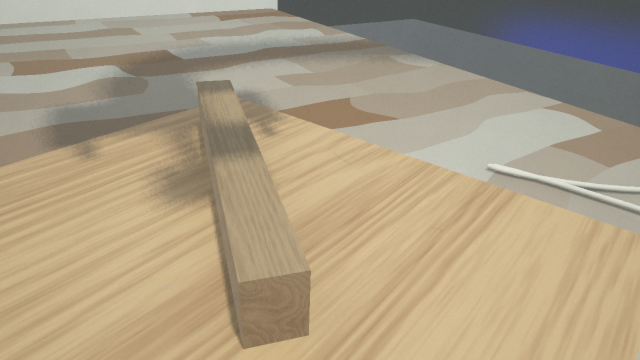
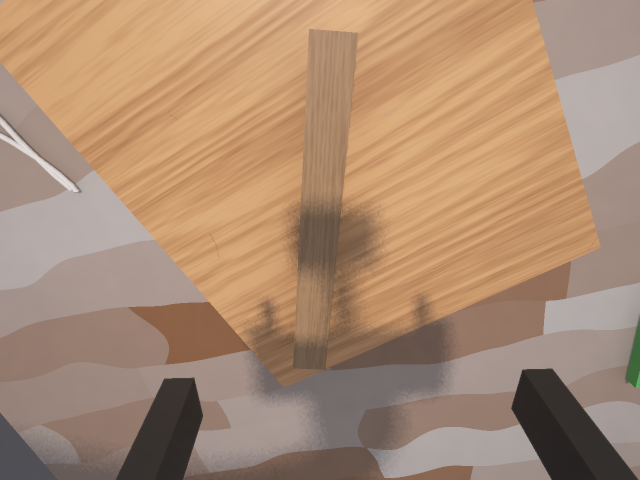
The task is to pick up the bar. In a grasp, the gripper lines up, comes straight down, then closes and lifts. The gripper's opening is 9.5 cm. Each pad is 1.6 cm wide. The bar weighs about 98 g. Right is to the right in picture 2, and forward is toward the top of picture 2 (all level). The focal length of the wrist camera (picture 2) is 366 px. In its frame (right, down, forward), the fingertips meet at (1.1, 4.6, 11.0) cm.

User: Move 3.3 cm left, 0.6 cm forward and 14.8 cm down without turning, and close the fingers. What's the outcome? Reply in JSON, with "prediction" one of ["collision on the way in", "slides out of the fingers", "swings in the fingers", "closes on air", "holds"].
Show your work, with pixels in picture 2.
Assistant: Open fingertips: (212, 205) and (356, 201)
Their height above the table: 0.8 cm
Way in: clear.
The fingers overlap it by 2.3 cm from their tips.
Width at the pads: 2.4 cm
Once gripped, the pads press on it head-on.
Weight: about 98 g
Center of mass: (318, 225), 1.3 cm horizontally from the middle of where it's gripped
The pads can hold that.
Answer: {"prediction": "holds"}

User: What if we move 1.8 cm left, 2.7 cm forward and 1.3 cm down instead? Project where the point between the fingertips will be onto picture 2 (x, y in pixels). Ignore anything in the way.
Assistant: (298, 292)

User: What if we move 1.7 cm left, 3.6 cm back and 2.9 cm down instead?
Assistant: (305, 398)

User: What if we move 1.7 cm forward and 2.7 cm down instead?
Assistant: (351, 294)

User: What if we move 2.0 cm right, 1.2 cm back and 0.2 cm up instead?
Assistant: (422, 423)
